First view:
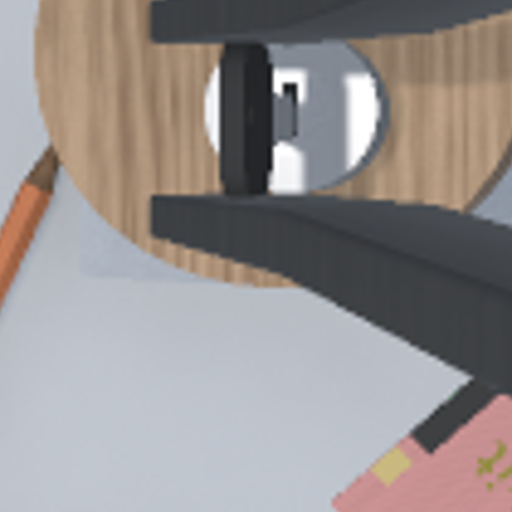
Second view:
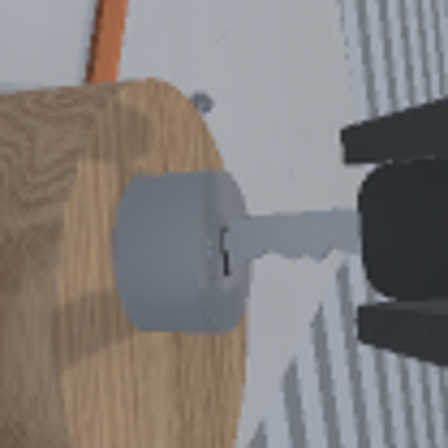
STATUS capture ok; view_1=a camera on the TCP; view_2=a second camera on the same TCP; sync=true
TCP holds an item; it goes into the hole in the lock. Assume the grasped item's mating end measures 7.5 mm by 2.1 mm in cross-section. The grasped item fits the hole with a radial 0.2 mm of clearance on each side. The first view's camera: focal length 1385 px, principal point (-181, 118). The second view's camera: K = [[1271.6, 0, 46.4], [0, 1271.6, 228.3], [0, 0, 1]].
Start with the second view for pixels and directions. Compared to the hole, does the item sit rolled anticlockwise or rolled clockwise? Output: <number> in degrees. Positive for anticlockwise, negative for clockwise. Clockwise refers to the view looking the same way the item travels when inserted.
0
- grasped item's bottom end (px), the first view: (287, 118)
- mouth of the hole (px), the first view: (288, 109)
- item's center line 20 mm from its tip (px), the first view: (263, 118)
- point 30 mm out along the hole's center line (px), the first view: (243, 101)
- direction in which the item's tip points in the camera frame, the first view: [0.47, 0.00, 0.88]
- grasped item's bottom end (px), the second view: (226, 242)
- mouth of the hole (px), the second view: (225, 251)
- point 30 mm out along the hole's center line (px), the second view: (422, 245)
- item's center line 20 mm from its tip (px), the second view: (353, 234)
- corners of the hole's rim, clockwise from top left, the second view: (220, 226), (226, 225), (229, 275), (223, 277)
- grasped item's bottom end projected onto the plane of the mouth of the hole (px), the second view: (224, 242)
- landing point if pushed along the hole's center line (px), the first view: (288, 118)
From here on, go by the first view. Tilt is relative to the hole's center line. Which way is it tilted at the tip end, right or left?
left
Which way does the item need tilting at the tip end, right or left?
Right
